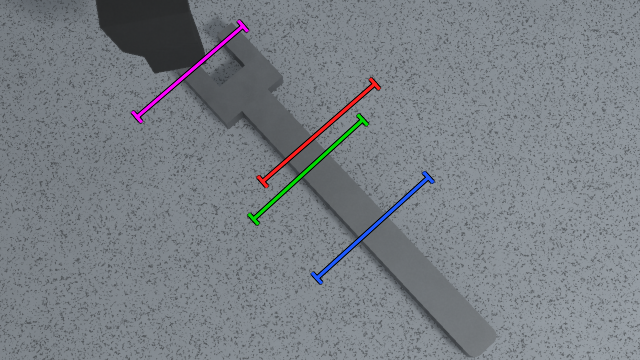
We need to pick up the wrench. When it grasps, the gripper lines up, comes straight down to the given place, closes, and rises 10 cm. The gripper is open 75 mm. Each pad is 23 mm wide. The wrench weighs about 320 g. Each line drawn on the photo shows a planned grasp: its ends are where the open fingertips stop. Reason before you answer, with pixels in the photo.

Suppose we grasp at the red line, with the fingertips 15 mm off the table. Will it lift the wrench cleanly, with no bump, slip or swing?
Open fingertips: (262, 181) and (374, 83)
Way in: clear.
Between the pads: nothing. They close 5 mm short of it.
Answer: No.
